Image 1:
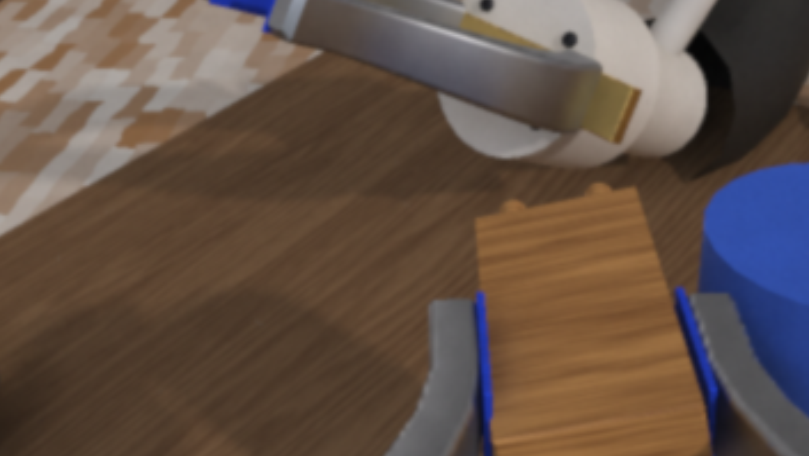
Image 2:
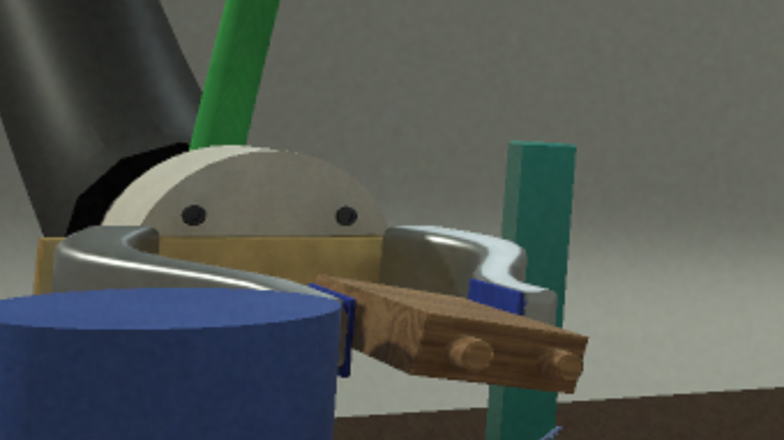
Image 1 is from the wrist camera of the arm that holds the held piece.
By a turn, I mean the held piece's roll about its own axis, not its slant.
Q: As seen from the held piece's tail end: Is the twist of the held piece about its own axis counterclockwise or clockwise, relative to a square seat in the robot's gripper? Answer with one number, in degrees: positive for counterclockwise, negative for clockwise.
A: 11
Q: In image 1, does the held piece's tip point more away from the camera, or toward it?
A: away
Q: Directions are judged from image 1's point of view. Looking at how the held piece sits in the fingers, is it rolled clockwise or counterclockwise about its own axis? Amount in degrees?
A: 11° counterclockwise
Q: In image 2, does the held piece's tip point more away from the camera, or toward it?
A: toward
